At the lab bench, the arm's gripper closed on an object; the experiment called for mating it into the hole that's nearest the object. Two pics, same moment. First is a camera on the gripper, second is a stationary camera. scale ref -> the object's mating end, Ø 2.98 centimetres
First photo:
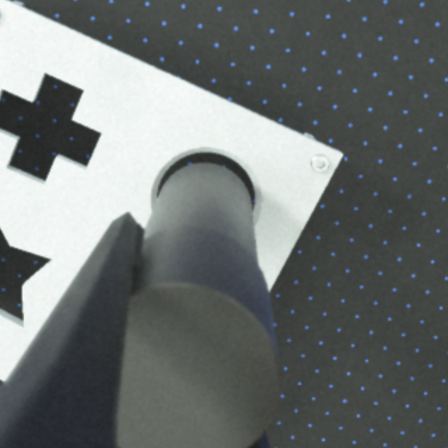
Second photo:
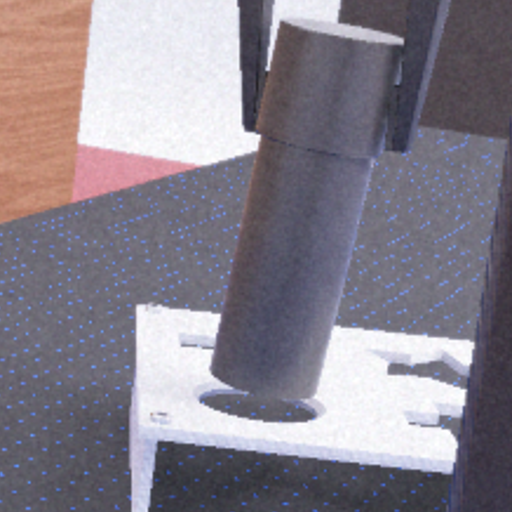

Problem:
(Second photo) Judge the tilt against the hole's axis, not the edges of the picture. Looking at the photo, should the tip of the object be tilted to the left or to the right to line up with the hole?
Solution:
To the right.

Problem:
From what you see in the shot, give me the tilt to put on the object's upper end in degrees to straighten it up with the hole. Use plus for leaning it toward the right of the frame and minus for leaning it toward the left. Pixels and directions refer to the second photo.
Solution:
-4°

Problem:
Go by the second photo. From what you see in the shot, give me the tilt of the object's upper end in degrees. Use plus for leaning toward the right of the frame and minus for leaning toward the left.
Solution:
4°

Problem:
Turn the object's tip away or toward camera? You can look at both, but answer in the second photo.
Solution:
toward
